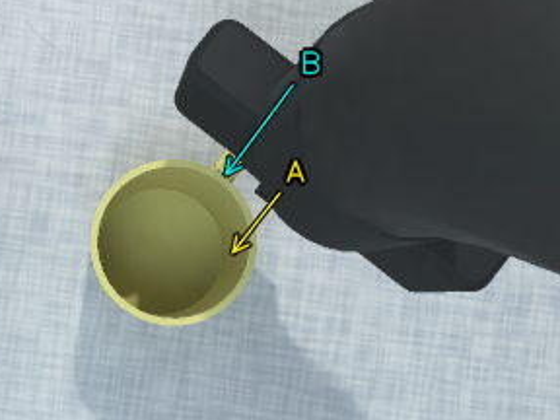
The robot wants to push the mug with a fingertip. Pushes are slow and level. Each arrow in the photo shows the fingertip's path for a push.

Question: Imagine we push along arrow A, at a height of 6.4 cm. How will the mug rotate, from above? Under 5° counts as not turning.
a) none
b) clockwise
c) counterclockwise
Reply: b
